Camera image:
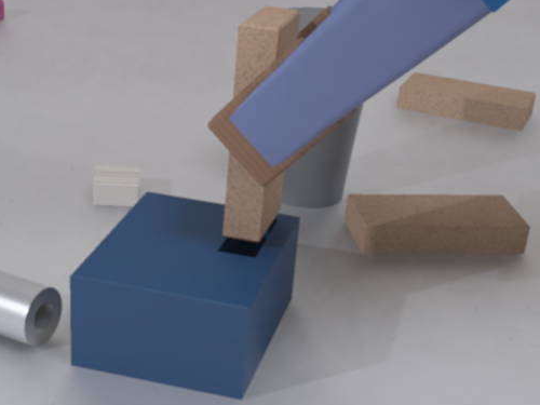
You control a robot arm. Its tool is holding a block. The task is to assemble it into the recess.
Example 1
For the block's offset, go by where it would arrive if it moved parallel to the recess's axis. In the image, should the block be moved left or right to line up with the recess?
Left

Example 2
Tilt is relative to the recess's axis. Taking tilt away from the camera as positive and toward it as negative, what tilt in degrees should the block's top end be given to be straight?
-2°

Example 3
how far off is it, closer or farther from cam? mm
farther, 4.5 mm
